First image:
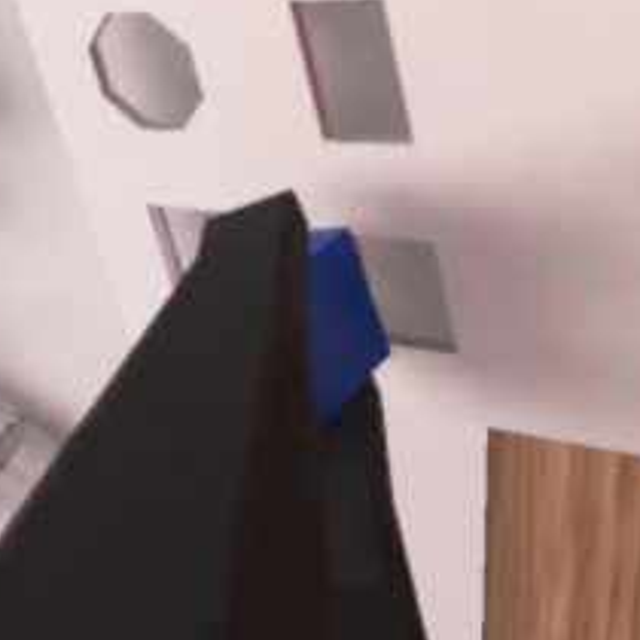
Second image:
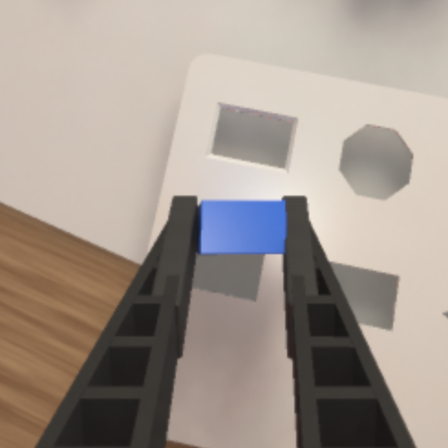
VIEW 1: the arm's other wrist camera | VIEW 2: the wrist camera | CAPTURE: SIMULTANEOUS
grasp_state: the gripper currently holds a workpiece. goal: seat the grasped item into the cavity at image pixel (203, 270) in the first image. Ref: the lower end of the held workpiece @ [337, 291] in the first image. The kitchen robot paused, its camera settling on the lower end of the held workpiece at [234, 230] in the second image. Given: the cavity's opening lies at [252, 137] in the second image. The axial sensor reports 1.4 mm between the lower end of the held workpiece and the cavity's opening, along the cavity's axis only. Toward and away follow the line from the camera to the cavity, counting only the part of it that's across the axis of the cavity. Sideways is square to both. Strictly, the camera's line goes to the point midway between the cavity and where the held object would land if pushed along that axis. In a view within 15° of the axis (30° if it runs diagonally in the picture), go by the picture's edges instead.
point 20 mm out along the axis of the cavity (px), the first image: [115, 362]
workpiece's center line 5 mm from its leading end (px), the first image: [315, 310]
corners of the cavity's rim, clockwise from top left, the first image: [153, 210], [221, 216], [254, 330], [187, 320]
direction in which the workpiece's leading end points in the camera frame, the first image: [0.58, -0.31, 0.75]
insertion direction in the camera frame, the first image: [0.51, -0.42, 0.75]
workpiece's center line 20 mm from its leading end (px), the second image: [242, 227]
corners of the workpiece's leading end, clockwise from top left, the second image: [198, 207], [271, 207], [272, 254], [197, 254]
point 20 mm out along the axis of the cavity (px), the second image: [248, 127]
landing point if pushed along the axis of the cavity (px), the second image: [235, 230]
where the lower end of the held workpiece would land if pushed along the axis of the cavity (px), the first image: [342, 284]

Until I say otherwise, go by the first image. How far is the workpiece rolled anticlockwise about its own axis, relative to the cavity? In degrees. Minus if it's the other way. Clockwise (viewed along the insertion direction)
+11

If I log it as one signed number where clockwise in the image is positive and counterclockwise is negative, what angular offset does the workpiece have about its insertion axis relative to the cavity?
-11°

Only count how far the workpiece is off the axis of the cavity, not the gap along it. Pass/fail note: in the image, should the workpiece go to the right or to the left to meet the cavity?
To the left

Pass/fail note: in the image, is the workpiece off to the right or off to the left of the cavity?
Off to the right

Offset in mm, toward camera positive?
15.6 mm

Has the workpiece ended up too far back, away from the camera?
No

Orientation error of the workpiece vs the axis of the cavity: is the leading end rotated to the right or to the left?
right

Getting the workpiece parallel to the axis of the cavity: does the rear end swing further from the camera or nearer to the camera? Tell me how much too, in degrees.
further, 2°
